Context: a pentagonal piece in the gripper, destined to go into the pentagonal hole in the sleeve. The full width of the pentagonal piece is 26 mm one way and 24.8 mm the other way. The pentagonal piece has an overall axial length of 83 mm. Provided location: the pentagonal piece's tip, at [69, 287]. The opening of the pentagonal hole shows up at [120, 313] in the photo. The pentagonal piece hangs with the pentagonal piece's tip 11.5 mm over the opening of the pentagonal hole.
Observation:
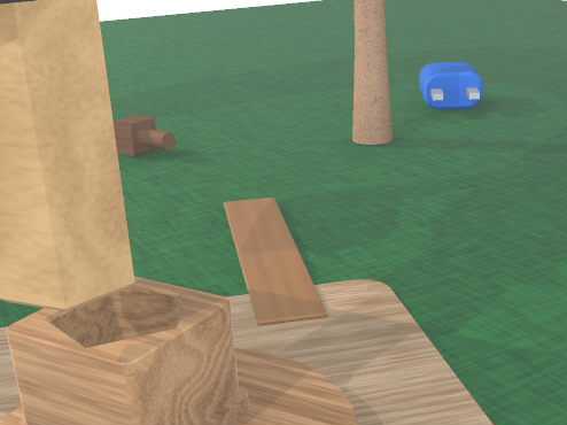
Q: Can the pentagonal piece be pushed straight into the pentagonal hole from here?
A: Not yet. Roll the pentagonal piece 25.7 deg clockwise, as seen from its back end. Shift the pentagonal piece 9 mm right and 9 mm away from the camera. Then slide it straight in.

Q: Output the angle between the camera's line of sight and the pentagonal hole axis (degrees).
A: 65.5 deg

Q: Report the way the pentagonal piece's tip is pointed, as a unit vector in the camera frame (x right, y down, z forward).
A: [0.02, 0.92, 0.39]

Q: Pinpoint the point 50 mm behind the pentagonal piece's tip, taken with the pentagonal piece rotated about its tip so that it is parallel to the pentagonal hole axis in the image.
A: [25, 36]

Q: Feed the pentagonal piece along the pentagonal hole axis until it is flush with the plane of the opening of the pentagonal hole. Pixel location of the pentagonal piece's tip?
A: [78, 337]

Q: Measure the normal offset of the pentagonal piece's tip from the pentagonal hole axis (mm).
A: 13 mm
